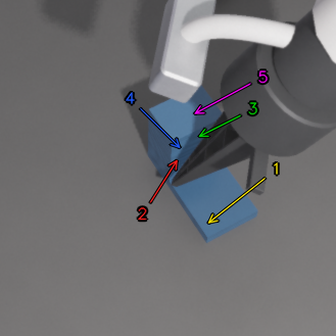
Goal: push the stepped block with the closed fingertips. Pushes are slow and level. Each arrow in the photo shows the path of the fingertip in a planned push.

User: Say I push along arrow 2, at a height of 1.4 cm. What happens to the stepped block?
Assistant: It slides, and turns clockwise by about 15° (seen from above).

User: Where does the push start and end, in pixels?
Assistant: From (150, 202) to (176, 160)
